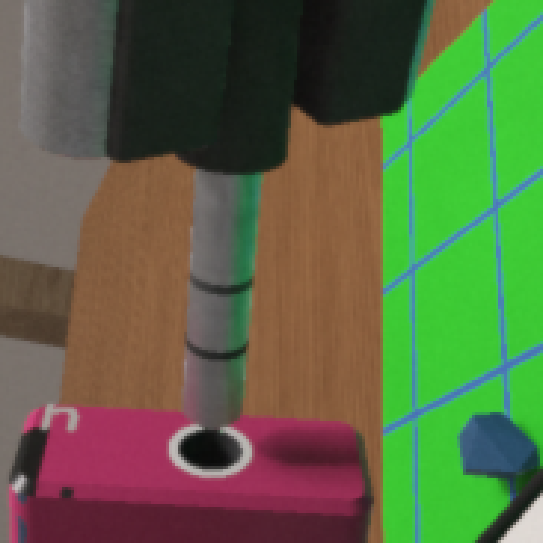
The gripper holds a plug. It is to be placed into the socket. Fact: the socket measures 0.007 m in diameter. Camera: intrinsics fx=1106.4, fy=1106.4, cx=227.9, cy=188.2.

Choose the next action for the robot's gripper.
It's lined up and straight, so push it straight in.
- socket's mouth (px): (210, 449)
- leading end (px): (211, 416)
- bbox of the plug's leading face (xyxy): [190, 404, 232, 429]
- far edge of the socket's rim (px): (211, 429)
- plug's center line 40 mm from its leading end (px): (237, 49)
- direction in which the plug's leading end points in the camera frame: [-0.06, 0.91, 0.41]
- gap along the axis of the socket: 4.1 mm
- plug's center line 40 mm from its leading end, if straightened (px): (238, 49)
